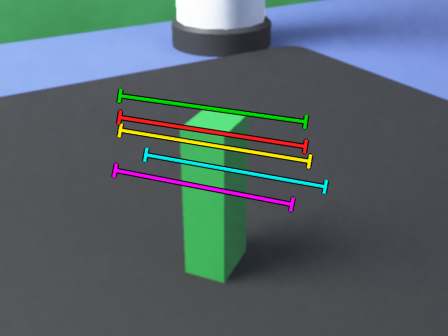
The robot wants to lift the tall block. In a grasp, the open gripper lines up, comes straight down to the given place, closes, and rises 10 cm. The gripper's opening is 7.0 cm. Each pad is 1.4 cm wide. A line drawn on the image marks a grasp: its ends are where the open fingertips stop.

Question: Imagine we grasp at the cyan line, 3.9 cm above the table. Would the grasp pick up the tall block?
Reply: Yes.
